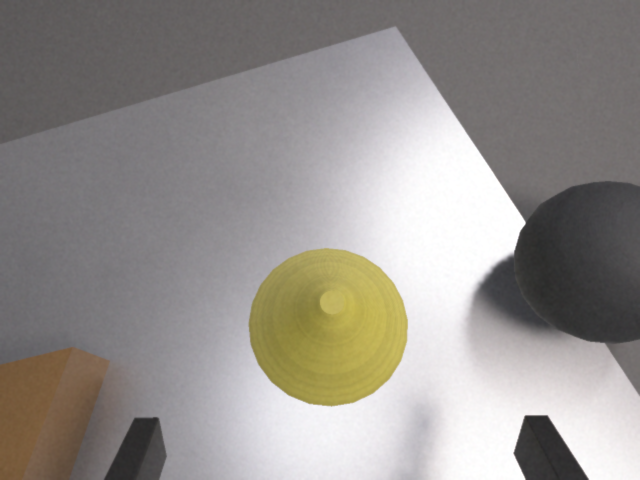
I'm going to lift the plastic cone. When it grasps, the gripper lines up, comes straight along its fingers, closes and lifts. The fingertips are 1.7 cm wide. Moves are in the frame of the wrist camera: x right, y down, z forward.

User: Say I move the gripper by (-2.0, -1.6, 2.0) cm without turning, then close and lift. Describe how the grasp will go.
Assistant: The fingers miss it, and close on air.

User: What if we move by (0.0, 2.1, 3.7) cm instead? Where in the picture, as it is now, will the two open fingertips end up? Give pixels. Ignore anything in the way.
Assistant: (197, 450) and (475, 448)

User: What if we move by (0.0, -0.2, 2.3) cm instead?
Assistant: (186, 400) and (488, 399)

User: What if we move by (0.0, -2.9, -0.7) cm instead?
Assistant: (153, 344) and (529, 343)

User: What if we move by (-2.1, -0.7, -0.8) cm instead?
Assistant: (77, 423) and (456, 421)
